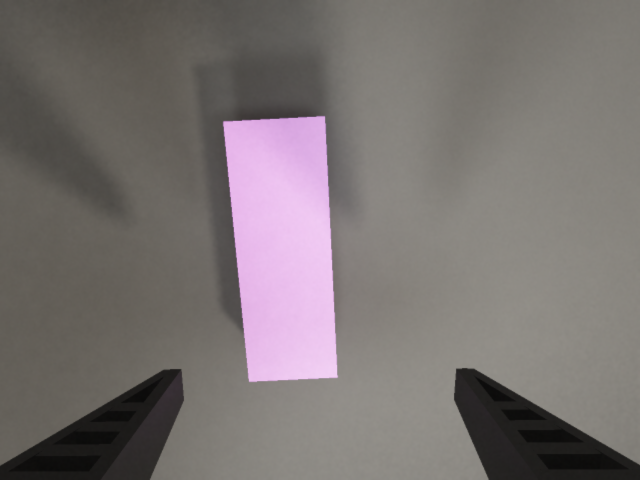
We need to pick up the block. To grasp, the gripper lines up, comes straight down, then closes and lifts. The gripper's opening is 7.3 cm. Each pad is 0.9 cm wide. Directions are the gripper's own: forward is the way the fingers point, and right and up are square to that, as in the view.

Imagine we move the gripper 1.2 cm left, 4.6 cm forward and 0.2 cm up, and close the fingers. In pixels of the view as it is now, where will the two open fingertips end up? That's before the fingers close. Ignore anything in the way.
[185, 311] and [384, 311]

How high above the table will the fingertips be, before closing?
0.4 cm

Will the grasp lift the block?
Yes.

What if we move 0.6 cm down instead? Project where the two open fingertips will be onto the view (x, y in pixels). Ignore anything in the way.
[184, 405] and [453, 405]

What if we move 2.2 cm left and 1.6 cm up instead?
[93, 330] and [374, 329]
